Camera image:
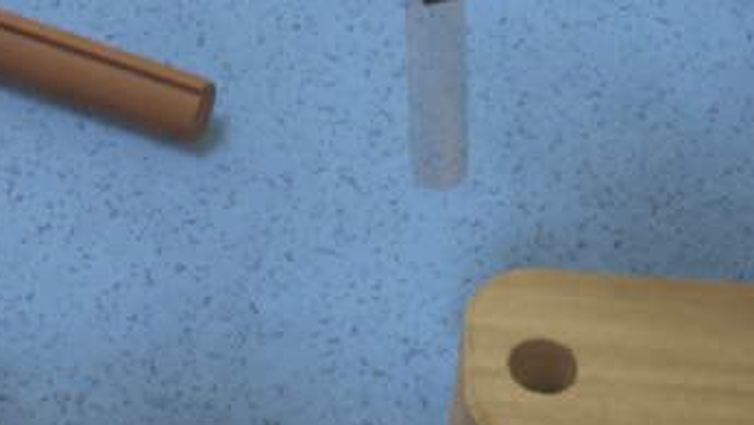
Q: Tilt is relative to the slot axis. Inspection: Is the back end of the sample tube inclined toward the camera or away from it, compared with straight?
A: The back end is inclined 13° away from the camera.
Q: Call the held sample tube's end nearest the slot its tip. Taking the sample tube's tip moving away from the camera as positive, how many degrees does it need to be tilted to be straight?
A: 13°
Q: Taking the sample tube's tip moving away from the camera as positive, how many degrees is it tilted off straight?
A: -13°
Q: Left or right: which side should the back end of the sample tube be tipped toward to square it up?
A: Right
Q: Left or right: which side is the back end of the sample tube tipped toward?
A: Left
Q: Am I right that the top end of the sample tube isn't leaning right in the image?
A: Yes
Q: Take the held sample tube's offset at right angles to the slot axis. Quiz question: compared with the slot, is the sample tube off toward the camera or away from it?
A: Away from it
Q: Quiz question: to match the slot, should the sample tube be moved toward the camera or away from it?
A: Toward it
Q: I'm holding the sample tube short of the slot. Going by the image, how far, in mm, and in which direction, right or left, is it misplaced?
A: 19 mm, left
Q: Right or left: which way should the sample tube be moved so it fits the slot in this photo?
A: right
